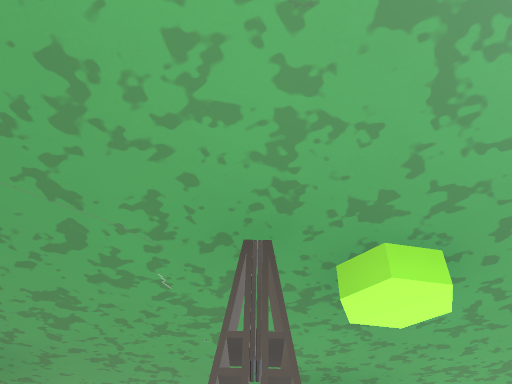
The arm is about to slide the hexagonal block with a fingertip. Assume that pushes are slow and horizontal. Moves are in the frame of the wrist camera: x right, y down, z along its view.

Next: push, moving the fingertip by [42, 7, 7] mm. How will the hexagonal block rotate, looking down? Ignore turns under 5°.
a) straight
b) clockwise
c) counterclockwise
b

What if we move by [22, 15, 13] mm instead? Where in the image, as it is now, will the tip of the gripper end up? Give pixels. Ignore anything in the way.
[322, 291]

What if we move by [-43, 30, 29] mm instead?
[143, 322]

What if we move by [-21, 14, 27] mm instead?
[201, 281]

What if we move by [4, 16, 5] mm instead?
[270, 301]

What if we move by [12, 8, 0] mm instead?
[295, 282]
